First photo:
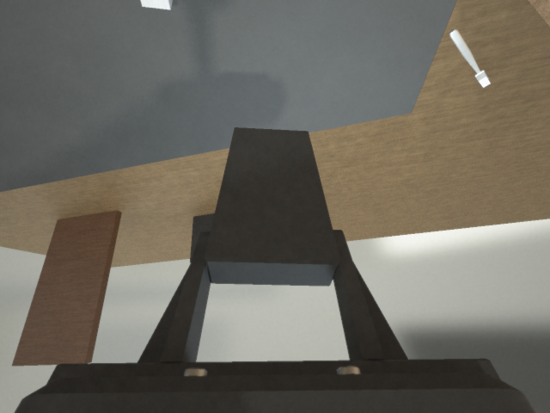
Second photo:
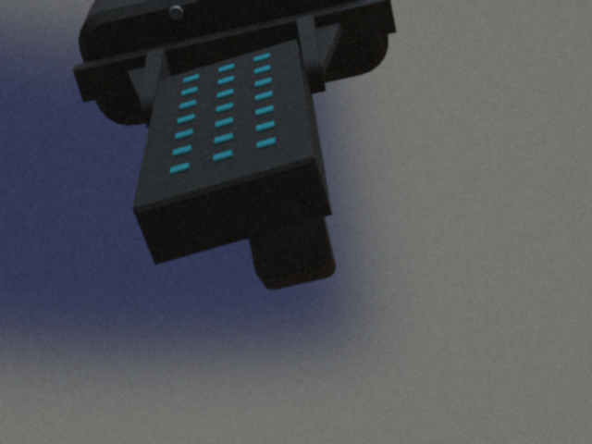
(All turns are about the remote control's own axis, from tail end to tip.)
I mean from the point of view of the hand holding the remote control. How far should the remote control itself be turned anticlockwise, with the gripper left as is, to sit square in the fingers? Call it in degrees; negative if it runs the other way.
4

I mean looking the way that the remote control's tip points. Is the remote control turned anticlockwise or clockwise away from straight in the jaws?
Clockwise

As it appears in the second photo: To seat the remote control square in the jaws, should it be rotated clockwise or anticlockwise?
Clockwise

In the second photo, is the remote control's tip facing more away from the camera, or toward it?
Toward

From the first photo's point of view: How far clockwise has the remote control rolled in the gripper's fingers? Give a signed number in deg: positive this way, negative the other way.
4
